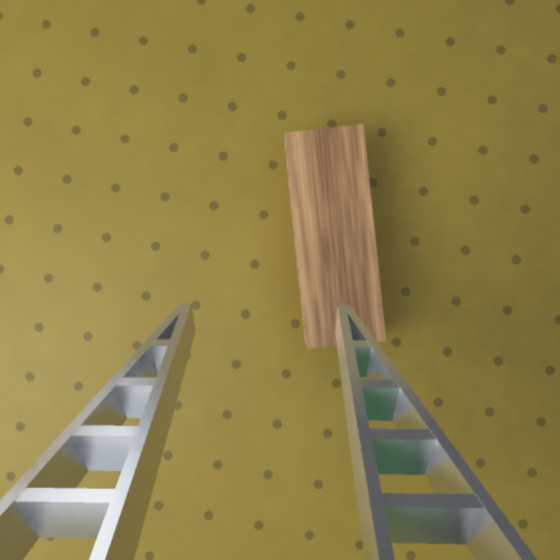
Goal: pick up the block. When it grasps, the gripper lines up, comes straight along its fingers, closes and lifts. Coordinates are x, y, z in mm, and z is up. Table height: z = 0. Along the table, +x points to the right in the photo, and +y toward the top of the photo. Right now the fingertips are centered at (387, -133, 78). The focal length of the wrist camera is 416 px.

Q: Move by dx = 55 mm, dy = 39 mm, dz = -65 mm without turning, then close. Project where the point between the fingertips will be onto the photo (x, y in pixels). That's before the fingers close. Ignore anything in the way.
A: (368, 241)

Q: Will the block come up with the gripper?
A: No.
